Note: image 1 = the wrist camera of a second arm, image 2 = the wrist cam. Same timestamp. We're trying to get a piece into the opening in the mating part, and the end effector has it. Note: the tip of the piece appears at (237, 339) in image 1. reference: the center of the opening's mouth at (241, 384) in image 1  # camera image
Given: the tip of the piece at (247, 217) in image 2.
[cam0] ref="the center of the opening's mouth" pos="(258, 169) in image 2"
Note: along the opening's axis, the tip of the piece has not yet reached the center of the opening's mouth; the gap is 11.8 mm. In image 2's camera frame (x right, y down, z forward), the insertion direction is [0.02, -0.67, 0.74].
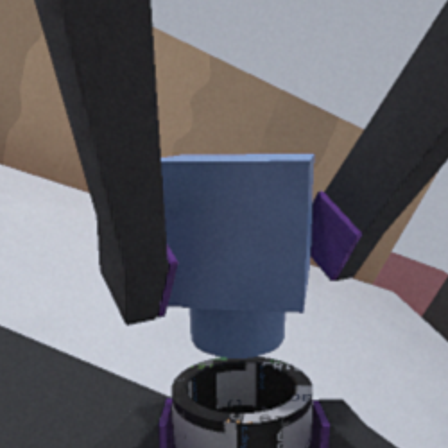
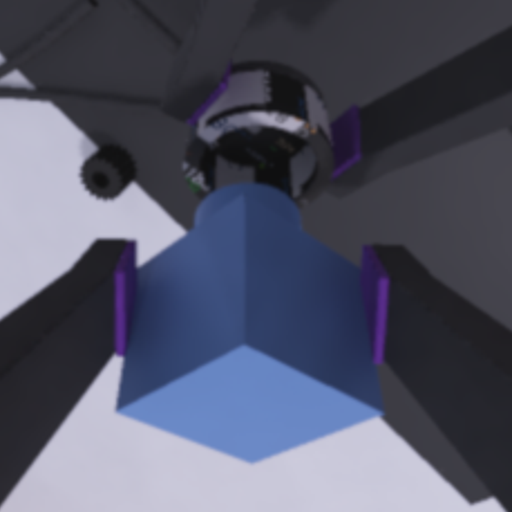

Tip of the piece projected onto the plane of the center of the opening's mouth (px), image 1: (238, 373)
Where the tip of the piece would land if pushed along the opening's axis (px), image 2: (247, 185)
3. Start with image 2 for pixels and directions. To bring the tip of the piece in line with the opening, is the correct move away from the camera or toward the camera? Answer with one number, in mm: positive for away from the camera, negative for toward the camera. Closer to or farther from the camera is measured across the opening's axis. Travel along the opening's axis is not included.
-6.6
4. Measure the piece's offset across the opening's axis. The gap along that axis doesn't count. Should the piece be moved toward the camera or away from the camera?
toward the camera
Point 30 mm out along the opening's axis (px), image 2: (260, 256)
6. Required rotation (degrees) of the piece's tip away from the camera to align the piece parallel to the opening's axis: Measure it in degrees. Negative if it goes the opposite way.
0
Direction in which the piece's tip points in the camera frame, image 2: [0.02, -0.67, 0.74]
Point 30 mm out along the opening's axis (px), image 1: (240, 290)
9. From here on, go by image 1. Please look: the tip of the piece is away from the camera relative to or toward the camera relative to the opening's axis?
Away
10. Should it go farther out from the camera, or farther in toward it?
Farther in toward the camera, 7.3 mm.
